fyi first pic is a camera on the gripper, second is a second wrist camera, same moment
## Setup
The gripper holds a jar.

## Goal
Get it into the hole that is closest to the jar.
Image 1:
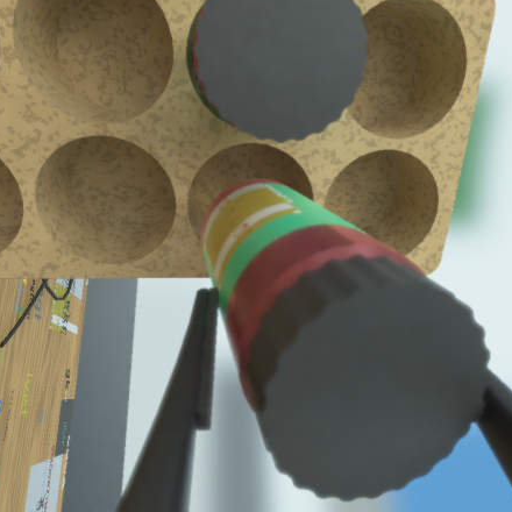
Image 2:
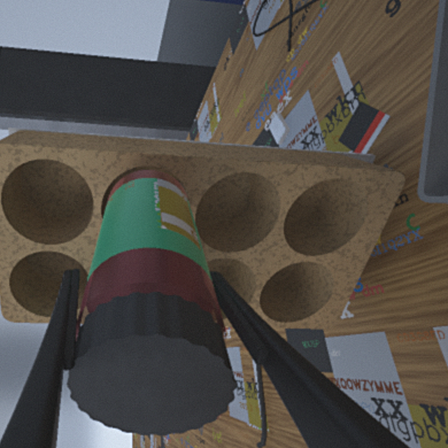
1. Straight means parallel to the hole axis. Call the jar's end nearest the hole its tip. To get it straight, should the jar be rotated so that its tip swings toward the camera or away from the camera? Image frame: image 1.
Toward the camera
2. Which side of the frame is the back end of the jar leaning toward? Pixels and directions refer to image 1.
Right
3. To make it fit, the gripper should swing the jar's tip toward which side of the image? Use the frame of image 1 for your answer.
Right
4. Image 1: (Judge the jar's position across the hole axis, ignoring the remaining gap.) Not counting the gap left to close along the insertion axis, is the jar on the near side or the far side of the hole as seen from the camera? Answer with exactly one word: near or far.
far
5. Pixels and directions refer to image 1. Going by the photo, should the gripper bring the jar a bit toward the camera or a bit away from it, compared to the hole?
A bit toward the camera, 6.0 mm.
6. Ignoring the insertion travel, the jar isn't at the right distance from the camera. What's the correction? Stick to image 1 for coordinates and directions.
Bring it closer to the camera.
